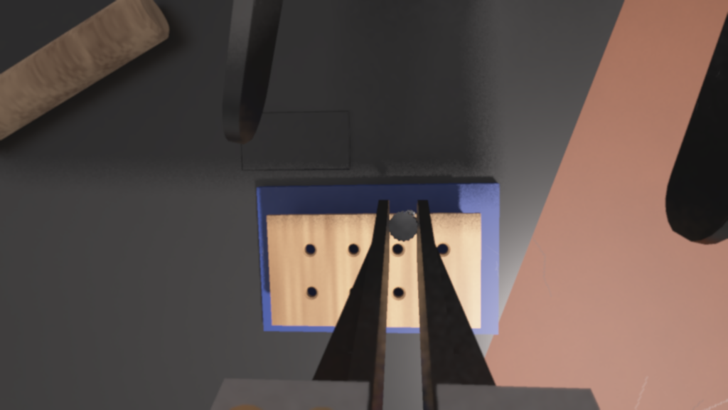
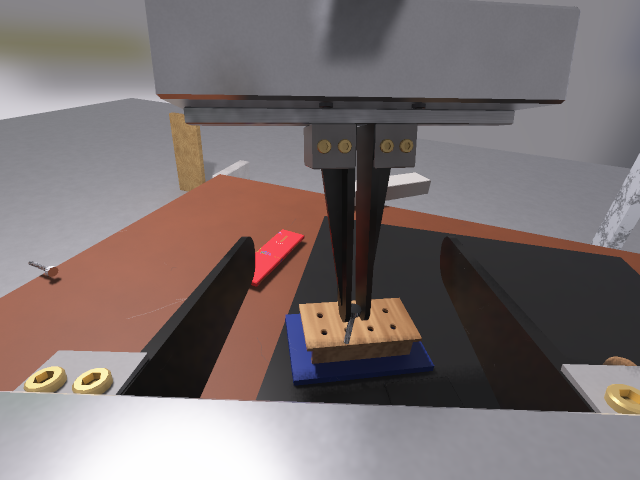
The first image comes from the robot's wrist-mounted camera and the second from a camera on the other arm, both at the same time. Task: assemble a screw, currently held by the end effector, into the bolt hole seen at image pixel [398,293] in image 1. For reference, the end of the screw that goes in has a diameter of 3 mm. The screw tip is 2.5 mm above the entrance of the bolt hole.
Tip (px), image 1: [409, 215]
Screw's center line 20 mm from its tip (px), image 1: [403, 225]
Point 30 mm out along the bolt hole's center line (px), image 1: [393, 329]
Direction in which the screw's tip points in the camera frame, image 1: [0.16, -0.11, 0.98]
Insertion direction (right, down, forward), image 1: [0.11, -0.12, 0.99]
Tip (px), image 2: [346, 342]
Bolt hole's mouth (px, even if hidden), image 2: [342, 313]
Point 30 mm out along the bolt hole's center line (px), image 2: [348, 270]
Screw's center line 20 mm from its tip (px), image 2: [353, 312]
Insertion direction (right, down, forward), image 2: [-0.07, 0.86, 0.51]
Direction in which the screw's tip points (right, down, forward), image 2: [-0.12, 0.85, 0.51]
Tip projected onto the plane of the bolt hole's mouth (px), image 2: [345, 345]
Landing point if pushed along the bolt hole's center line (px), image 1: [409, 213]
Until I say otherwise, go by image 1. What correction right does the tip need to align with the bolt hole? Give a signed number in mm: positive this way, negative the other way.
-3.2
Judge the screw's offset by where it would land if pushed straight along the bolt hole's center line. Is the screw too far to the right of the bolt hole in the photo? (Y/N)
Y
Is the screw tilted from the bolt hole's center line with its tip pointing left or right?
Right
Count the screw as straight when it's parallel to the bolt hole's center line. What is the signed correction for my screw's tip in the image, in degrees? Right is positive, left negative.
-3°
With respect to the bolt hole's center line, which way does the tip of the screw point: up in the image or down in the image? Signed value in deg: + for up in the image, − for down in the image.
-1
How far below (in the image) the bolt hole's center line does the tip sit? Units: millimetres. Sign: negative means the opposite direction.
-23.6
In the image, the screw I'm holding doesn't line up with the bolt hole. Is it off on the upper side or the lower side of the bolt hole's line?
upper
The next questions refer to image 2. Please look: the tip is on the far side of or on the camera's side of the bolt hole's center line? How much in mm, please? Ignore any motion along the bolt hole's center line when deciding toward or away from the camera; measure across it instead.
Camera's side, 23.4 mm
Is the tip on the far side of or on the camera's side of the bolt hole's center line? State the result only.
Camera's side
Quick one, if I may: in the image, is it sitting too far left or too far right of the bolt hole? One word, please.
right
